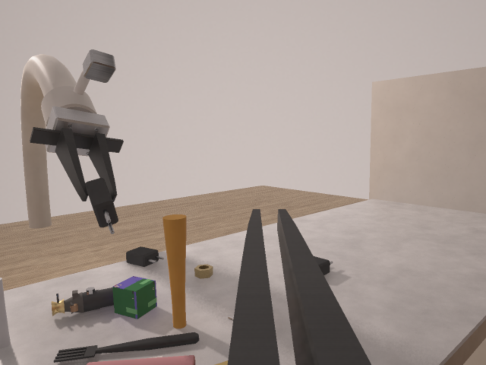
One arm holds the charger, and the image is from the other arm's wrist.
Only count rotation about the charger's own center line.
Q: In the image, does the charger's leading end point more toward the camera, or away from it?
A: Toward
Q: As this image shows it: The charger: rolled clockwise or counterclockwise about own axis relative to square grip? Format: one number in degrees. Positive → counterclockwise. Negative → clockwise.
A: 28
